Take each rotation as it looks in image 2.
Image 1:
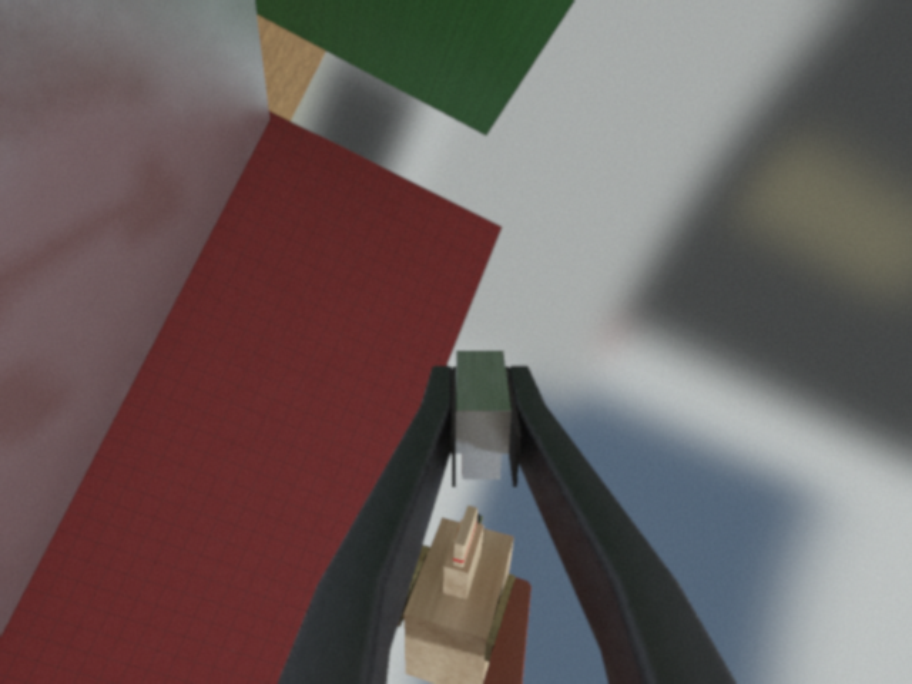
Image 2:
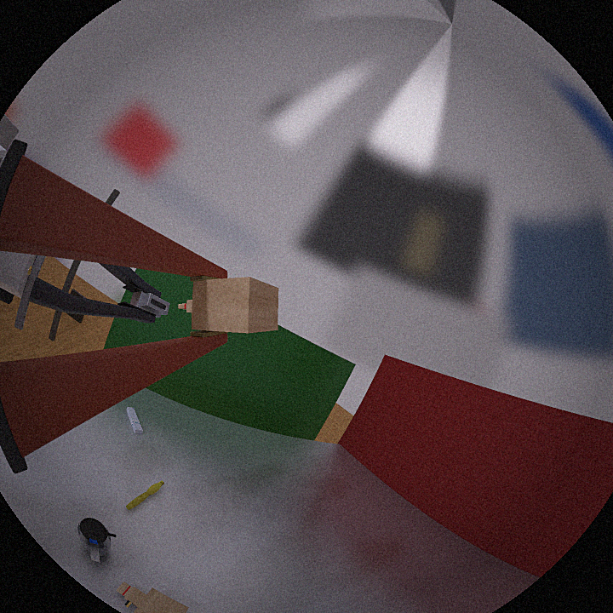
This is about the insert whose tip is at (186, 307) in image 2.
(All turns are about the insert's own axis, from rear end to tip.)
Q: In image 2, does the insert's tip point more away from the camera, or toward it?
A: away
